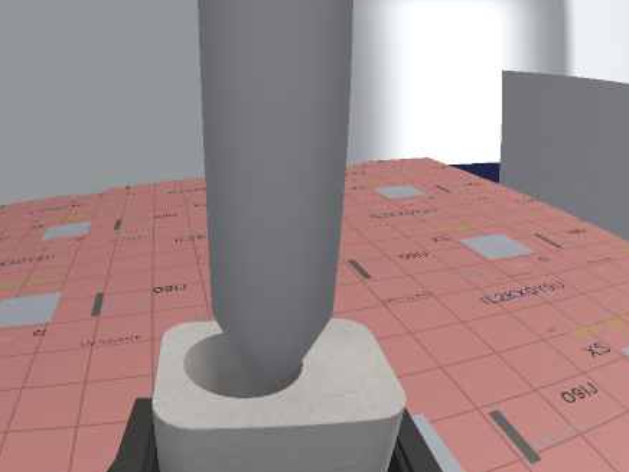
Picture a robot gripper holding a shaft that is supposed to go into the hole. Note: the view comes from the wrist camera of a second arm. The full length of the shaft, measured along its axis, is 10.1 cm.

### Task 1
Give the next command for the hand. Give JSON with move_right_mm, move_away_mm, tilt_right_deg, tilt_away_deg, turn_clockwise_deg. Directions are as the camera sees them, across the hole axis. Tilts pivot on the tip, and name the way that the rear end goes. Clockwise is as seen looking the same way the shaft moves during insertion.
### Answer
{"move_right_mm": -4.2, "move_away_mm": 4.7, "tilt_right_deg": 1, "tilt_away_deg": 7, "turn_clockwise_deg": 0}
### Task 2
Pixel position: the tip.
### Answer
(270, 360)
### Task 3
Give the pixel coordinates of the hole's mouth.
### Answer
(243, 361)
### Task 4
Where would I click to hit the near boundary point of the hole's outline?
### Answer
(240, 398)
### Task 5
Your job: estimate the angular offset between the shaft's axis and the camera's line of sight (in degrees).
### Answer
48.9
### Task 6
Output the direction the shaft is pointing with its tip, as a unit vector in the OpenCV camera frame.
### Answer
[0.02, 0.87, 0.50]
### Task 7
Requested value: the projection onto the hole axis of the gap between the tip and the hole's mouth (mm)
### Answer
4
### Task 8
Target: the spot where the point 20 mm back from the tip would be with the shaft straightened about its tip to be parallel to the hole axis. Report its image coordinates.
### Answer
(276, 230)
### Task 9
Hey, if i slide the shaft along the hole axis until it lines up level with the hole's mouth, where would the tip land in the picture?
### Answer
(269, 379)
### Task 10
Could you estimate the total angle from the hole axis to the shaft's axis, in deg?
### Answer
7.3
